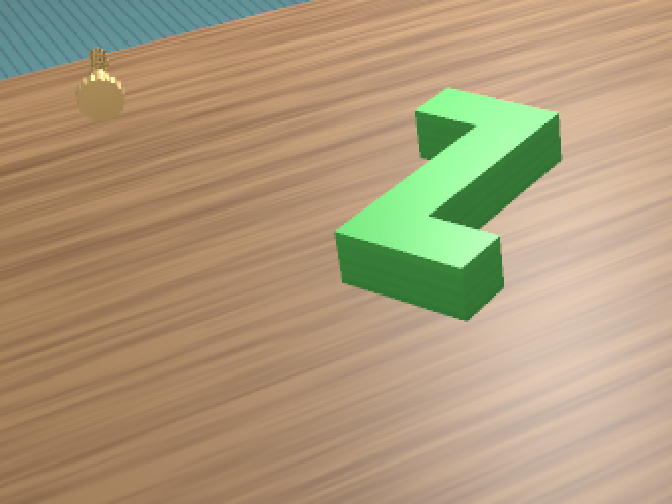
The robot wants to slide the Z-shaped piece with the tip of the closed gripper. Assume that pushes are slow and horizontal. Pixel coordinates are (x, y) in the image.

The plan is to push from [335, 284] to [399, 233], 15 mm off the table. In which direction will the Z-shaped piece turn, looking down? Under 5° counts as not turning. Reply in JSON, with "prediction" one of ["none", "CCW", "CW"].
{"prediction": "none"}
